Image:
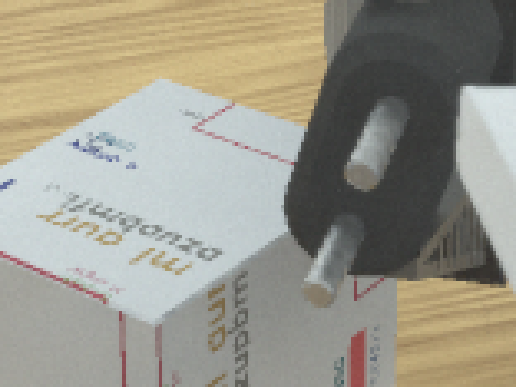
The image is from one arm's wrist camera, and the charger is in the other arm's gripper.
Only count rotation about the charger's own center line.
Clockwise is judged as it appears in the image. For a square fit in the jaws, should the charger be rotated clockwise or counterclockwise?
counterclockwise

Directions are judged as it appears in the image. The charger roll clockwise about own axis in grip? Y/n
yes

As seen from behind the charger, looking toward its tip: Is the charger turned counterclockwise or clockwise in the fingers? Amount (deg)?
17° counterclockwise
